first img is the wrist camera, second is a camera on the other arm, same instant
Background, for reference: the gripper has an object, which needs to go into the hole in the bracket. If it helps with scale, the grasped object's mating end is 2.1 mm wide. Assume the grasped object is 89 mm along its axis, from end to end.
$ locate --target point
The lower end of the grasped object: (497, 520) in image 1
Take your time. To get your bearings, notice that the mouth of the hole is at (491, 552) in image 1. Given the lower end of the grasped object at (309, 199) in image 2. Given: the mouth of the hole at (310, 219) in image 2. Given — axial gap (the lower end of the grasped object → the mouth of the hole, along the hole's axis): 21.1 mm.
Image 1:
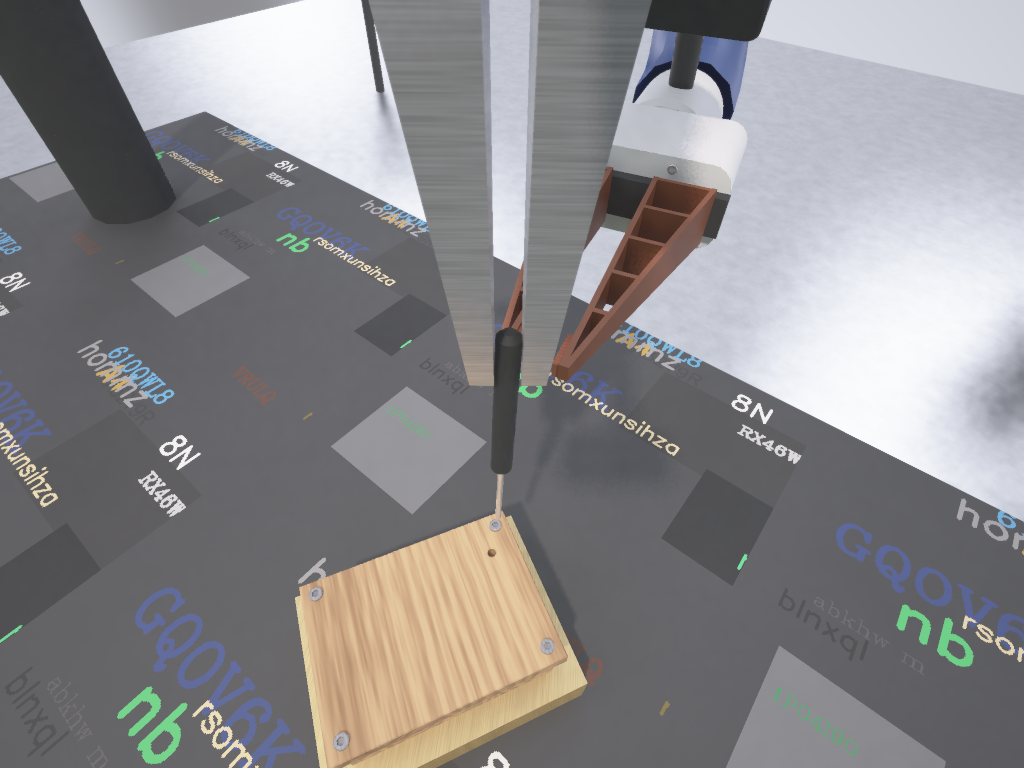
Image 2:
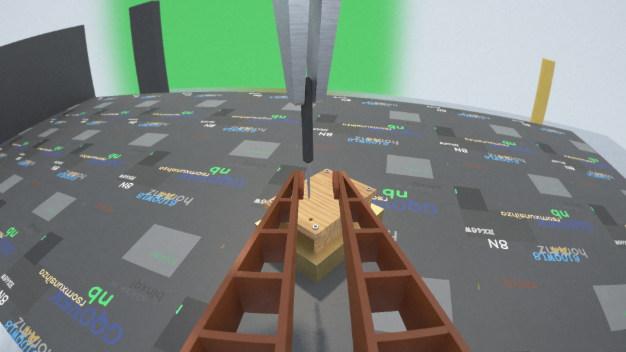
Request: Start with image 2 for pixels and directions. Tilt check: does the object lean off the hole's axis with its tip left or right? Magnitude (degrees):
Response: 0°
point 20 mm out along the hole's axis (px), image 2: (310, 198)
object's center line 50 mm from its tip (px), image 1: (503, 433)
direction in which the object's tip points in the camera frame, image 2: [0.02, 0.83, 0.56]
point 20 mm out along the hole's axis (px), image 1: (490, 529)
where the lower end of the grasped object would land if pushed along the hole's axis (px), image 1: (498, 545)
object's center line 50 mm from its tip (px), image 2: (307, 137)

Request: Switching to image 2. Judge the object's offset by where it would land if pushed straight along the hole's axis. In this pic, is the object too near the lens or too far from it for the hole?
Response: Too near

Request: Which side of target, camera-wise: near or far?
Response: Near.
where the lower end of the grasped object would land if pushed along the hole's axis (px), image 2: (309, 222)

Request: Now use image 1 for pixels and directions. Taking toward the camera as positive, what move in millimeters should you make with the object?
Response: 2.8 mm

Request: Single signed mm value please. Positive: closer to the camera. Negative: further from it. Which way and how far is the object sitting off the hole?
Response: -2.8
